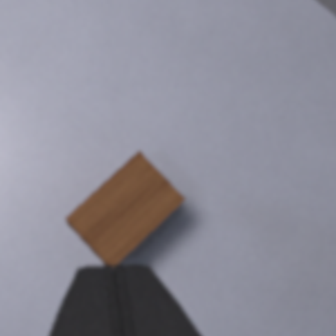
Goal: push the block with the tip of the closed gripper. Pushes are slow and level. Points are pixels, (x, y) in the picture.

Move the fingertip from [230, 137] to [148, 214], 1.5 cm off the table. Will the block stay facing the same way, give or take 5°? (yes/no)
no
